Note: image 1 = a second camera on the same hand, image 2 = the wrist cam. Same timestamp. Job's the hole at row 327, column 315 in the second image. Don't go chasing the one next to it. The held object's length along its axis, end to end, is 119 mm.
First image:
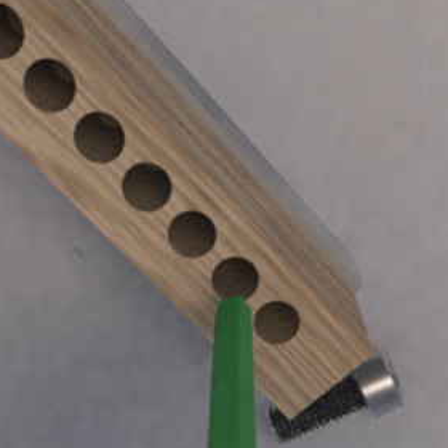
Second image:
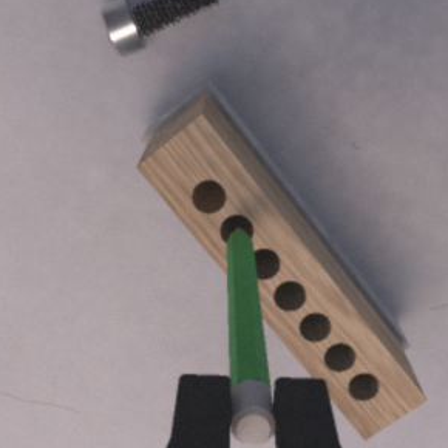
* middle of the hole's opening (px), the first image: [99, 137]
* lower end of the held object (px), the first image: [233, 287]
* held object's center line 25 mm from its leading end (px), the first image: [233, 332]
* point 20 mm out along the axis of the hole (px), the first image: [87, 161]
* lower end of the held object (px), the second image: [238, 228]
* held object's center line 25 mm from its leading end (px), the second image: [240, 254]
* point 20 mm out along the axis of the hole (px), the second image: [321, 354]
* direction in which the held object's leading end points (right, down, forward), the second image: [-0.01, -0.37, 0.93]
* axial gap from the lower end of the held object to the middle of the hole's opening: 1 mm
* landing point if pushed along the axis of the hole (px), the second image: [238, 227]
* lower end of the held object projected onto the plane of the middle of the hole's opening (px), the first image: [233, 285]

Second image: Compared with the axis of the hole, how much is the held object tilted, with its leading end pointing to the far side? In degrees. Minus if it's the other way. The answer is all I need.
0

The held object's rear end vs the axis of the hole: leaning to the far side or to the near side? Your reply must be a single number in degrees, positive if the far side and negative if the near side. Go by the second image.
0

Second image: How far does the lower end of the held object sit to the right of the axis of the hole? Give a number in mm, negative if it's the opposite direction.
-19

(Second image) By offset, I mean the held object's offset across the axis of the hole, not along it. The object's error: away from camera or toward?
Toward the camera.

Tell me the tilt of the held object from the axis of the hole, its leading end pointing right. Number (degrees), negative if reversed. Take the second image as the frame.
-1

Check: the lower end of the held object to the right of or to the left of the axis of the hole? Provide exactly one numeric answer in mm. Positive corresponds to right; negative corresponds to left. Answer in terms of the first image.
32

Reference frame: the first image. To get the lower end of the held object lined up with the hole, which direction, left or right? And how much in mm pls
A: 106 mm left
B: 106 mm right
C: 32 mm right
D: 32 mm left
D
